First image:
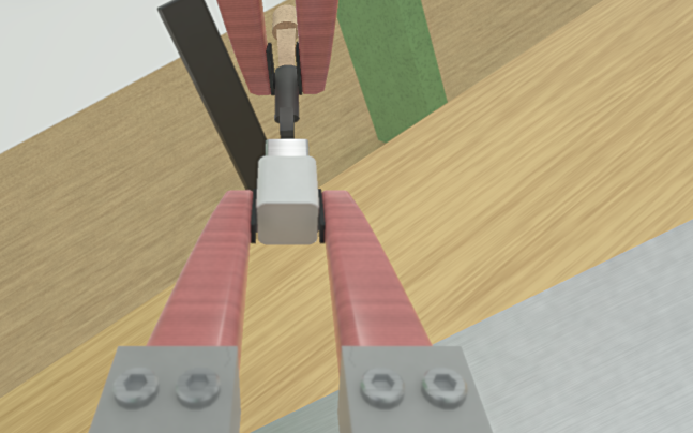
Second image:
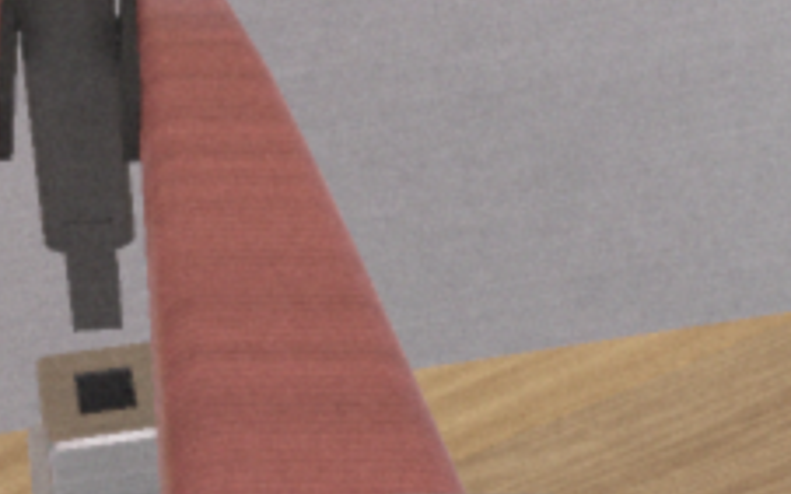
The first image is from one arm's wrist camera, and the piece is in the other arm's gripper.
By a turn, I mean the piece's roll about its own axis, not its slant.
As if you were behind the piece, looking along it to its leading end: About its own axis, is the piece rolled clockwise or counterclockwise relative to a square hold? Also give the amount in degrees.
0 degrees
